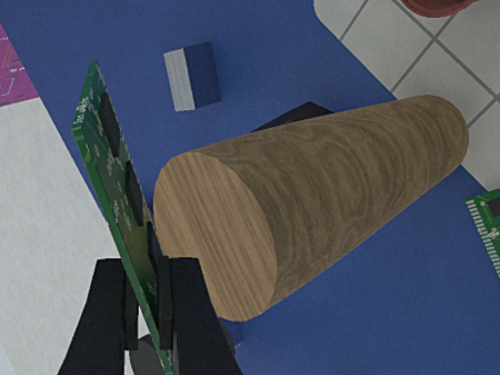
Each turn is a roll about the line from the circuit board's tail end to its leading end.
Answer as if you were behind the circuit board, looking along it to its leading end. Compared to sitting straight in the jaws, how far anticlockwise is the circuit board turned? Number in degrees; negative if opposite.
16
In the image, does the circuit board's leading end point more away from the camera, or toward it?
Away
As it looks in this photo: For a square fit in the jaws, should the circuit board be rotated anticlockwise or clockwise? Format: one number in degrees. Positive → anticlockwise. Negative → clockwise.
-16
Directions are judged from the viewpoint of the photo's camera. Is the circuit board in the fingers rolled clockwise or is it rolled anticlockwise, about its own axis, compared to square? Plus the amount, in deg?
16° anticlockwise
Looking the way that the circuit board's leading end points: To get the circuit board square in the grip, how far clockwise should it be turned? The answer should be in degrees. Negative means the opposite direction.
16
